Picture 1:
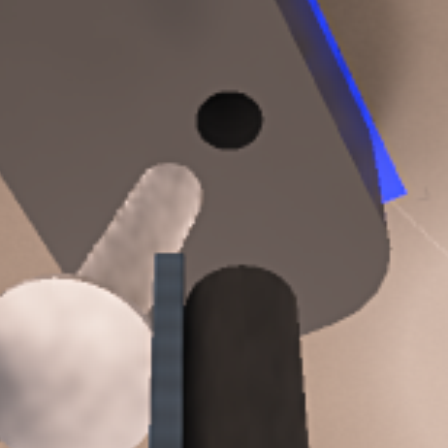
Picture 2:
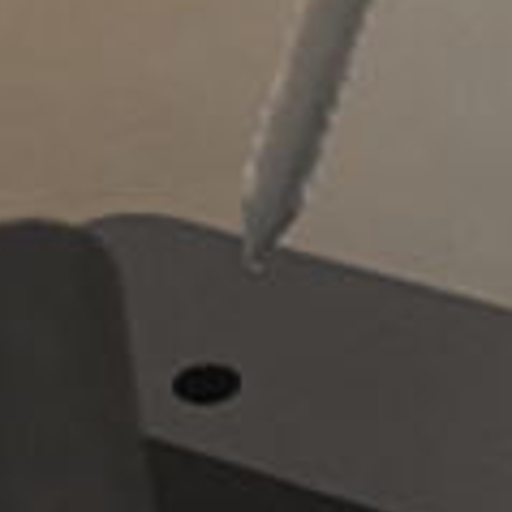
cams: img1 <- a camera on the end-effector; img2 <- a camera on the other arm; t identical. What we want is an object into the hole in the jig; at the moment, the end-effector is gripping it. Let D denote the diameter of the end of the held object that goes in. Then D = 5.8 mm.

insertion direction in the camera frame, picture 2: [0.14, 0.79, 0.59]
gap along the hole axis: 12.8 mm
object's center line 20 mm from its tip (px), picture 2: [303, 104]

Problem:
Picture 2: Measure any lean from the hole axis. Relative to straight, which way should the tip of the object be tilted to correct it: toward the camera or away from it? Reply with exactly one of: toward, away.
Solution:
toward

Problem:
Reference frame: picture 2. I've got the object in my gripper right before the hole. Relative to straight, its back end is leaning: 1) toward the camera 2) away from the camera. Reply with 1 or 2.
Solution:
1

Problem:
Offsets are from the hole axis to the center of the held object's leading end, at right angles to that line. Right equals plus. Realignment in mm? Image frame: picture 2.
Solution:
-4.8 mm

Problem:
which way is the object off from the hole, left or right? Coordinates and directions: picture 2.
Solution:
right
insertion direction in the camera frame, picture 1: [0.00, -0.62, 0.78]
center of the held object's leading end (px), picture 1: [183, 171]

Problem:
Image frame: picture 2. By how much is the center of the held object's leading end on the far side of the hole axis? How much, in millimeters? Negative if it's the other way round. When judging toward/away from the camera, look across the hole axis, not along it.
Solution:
0.5
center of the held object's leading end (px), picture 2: [250, 266]
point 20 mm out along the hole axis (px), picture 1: [233, 234]
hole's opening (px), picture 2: [206, 384]
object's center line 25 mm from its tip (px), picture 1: [137, 251]
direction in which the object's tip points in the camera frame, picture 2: [-0.12, 0.66, 0.74]
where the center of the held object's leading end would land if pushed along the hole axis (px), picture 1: [184, 102]
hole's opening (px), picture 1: [229, 121]
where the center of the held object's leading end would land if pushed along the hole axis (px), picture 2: [257, 377]
